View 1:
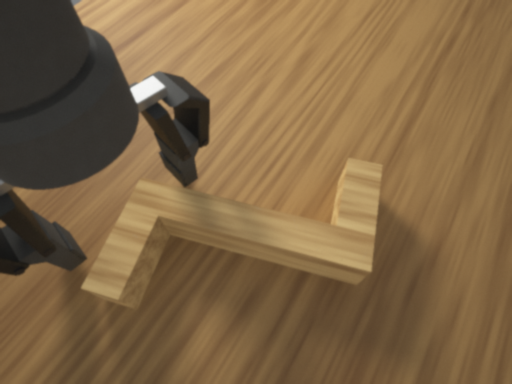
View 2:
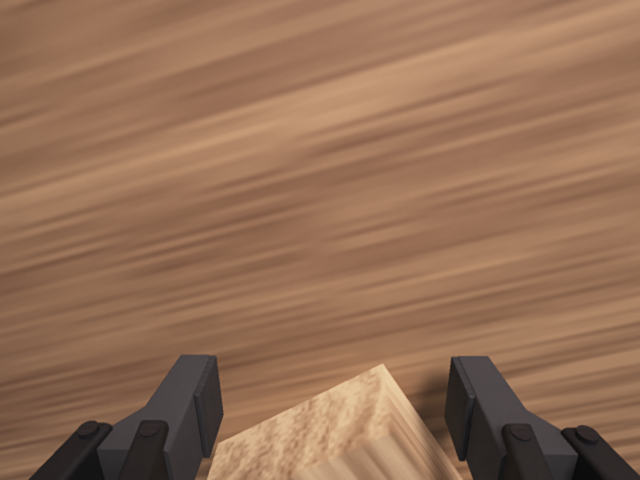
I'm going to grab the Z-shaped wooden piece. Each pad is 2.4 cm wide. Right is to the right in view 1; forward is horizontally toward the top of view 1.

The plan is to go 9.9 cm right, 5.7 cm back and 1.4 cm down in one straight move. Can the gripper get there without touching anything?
No.
